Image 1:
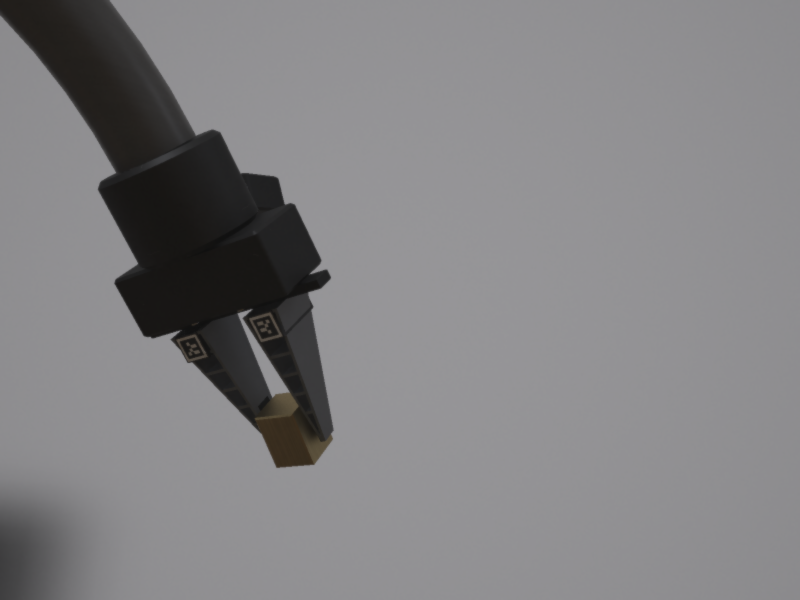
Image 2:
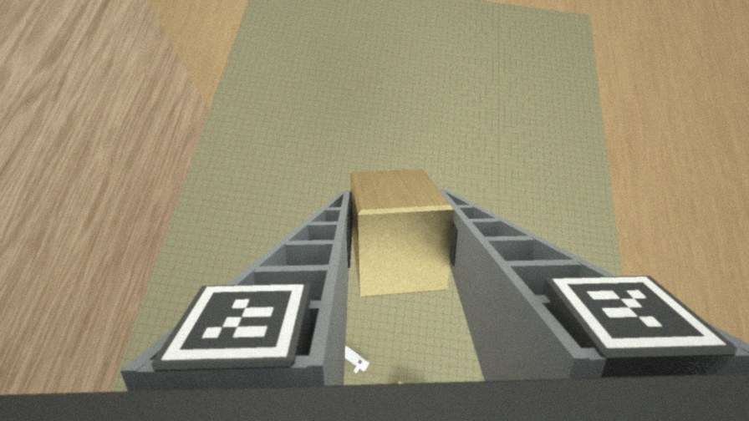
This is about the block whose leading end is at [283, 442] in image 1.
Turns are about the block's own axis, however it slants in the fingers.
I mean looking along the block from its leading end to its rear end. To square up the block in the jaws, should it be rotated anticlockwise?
Yes
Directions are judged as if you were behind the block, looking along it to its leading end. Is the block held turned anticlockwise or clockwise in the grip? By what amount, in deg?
5 degrees anticlockwise
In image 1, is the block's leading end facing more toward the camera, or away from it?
Toward
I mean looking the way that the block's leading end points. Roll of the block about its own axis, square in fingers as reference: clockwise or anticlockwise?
Anticlockwise
